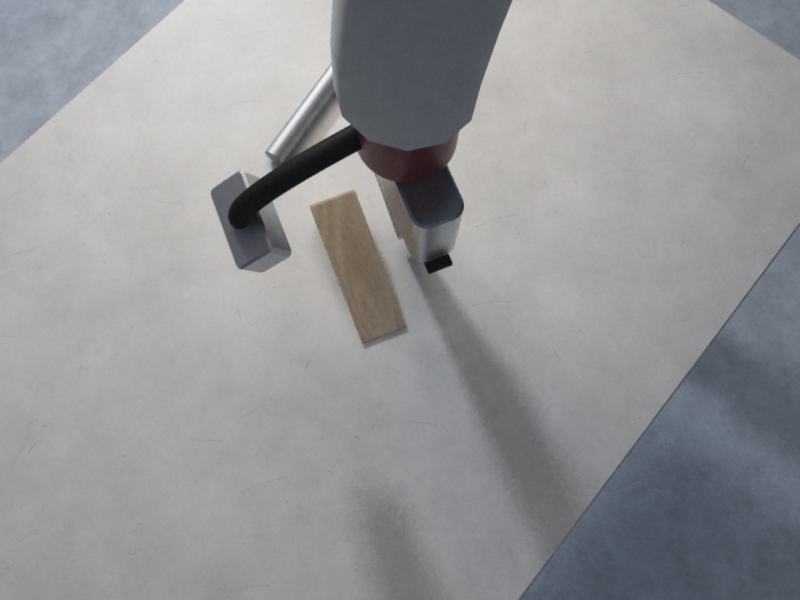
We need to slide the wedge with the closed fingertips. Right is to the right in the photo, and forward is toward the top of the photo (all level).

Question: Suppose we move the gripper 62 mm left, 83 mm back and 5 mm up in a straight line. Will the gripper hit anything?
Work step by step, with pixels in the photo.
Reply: Path of the gripper's tip: (404, 232) to (323, 333)
Height above the table: 13 mm to 19 mm
After 22 mm, a finger hits the wedge at (375, 245).
Answer: Yes
